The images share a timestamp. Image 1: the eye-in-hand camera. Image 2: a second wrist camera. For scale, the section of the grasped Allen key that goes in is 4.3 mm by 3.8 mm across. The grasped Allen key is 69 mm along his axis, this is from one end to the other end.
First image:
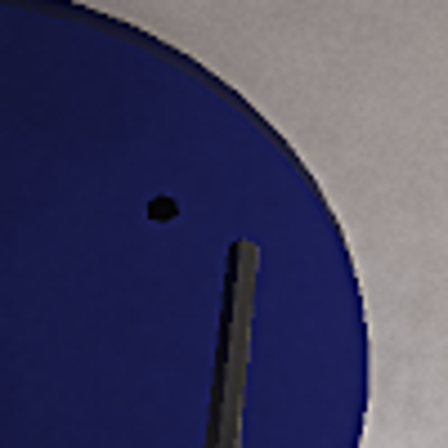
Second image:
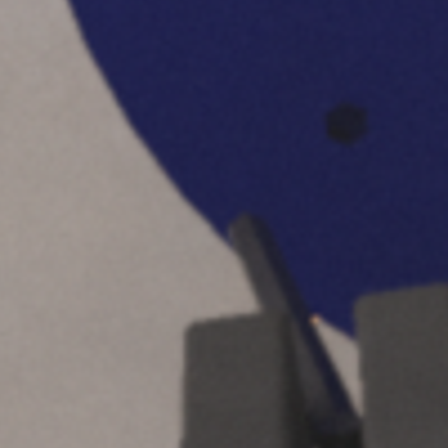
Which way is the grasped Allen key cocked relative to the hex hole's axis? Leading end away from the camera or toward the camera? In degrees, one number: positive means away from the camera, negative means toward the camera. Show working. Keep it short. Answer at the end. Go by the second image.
Leading end at (248, 231)
50 mm back along its center line: (316, 383)
If it were straight, that would be at (232, 432)
The difference has a component of 48.5 px toward the camera
At about 11.22 px/mm, that's 48.5 / 11.22 = 4.3 mm
Its rear end leans asin(4.3 / 50) = 5° that way, so its leading end points away from the camera
Answer: 5

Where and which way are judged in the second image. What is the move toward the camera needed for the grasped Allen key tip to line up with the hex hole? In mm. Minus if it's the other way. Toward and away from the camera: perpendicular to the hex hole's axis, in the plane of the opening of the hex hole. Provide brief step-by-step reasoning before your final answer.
The second image: leading end at (248, 231), hex hole at (347, 123)
The first image: leading end at (243, 249), hex hole at (162, 209)
Let g be the gap along the axis, d the offset away from the second image's camera, and s the offset to the right in the second image
s ≈ -10.1 mm
In the second image it looks 10.3 mm out along the axis: 0.28 g + 0.96 d + 0.07 s = 10.3
In the first image it looks 6.3 mm out along the axis: 0.53 g - 0.85 d - 0.08 s = 6.3
Solving: g = 19.6 mm, d = 5.8 mm
Answer: 5.8

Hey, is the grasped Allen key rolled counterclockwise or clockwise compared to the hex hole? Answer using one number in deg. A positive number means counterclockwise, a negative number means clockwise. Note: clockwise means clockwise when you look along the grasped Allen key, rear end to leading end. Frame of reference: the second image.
1

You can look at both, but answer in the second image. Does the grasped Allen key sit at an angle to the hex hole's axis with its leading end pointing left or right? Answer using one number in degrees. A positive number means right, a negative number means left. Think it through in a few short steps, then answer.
Leading end at (248, 231)
50 mm back along its center line: (316, 383)
If it were straight, that would be at (232, 432)
The difference has a component of 83.2 px right
At about 12.2 px/mm, that's 83.2 / 12.2 = 6.8 mm
Its rear end leans asin(6.8 / 50) = 8° that way, so its leading end points left
Answer: -8
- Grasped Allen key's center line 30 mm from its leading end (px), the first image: (227, 398)
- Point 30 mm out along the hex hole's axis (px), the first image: (171, 327)
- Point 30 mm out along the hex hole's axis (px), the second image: (350, 214)
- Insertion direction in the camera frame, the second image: [-0.02, -0.47, 0.88]
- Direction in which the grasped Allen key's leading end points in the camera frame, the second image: [-0.16, -0.39, 0.91]
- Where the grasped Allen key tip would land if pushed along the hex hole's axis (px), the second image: (253, 171)
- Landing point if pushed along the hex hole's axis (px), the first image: (233, 176)

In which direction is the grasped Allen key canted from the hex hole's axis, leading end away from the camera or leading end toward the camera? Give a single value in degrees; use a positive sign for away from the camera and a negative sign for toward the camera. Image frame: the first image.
-4

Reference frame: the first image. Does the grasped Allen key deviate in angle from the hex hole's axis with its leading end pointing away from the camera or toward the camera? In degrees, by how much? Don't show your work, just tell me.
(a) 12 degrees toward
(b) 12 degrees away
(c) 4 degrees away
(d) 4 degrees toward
d
